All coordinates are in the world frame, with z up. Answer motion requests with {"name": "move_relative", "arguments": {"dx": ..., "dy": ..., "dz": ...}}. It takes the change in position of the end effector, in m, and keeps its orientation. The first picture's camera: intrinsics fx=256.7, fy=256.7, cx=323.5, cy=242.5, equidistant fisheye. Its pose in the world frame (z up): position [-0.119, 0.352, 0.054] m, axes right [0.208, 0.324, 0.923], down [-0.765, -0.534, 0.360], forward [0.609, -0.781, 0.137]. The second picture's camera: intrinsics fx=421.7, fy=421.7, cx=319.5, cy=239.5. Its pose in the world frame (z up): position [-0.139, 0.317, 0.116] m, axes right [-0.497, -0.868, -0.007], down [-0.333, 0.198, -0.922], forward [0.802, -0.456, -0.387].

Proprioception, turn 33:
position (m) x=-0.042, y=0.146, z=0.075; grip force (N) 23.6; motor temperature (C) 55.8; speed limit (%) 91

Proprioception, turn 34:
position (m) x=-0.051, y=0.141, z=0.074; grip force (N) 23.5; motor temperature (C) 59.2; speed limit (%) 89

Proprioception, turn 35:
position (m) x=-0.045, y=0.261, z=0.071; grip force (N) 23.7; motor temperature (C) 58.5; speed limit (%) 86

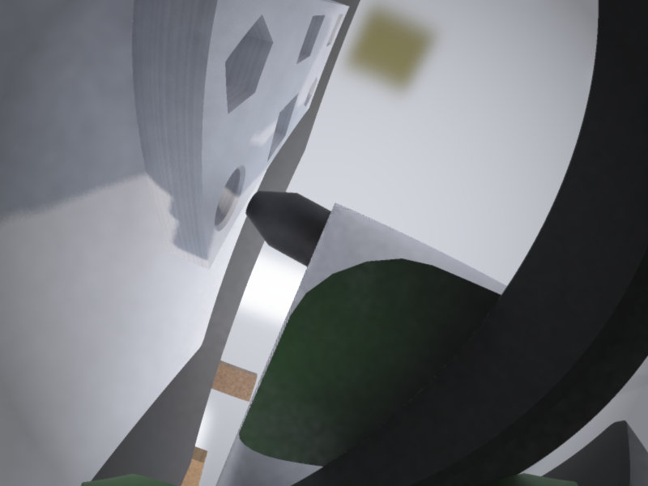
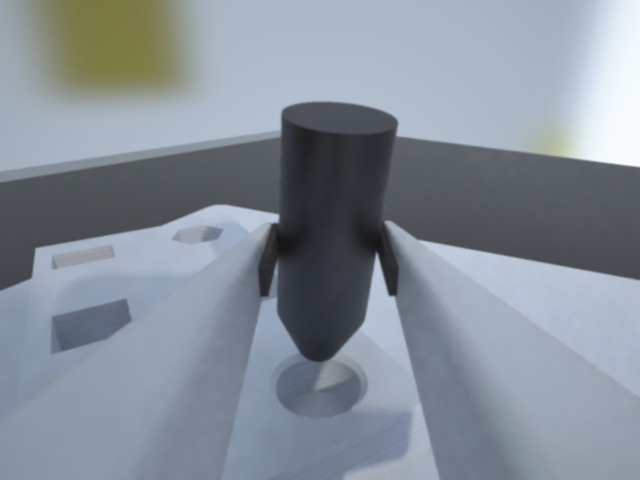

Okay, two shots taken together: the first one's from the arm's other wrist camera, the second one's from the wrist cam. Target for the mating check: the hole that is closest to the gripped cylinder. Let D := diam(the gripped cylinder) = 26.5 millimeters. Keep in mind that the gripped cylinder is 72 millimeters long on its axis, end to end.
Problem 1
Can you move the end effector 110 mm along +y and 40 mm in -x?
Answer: {"name": "move_relative", "arguments": {"dx": -0.040, "dy": 0.110, "dz": 0.000}}
